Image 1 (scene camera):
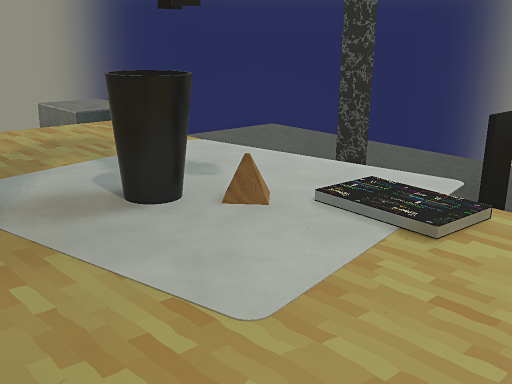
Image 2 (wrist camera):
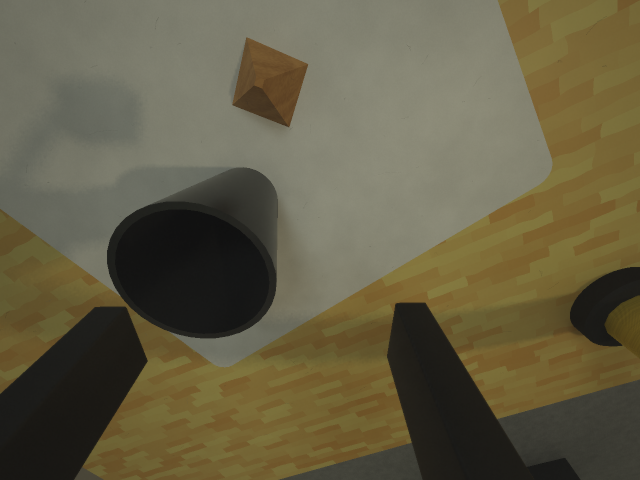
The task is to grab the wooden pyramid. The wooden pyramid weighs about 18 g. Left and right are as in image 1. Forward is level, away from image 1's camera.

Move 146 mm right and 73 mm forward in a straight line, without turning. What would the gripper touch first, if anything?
Nothing
